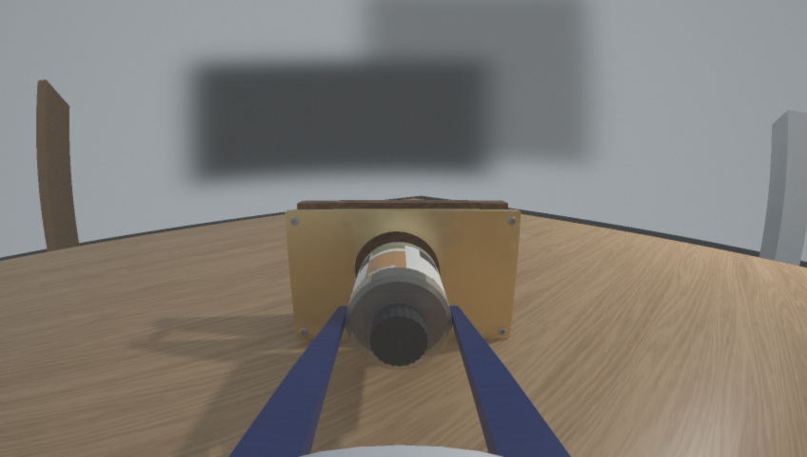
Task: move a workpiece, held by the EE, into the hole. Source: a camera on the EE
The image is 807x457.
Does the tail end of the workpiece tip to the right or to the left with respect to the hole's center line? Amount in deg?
0 degrees

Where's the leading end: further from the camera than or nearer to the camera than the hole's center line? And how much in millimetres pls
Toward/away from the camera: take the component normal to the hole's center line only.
further, 0.4 mm

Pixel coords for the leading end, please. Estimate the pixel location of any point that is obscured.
(398, 280)

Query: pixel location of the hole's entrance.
(396, 273)

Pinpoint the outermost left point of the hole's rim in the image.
(353, 273)

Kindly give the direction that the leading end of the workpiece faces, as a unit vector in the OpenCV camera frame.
[-0.01, -0.22, 0.98]

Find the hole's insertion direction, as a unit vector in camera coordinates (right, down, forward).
[-0.01, -0.22, 0.98]

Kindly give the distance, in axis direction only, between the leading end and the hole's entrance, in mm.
9.3 mm

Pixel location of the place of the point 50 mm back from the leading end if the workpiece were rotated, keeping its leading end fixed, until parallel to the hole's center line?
(398, 320)

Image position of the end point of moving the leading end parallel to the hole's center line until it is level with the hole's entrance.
(398, 274)

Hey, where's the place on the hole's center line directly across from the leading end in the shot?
(396, 279)
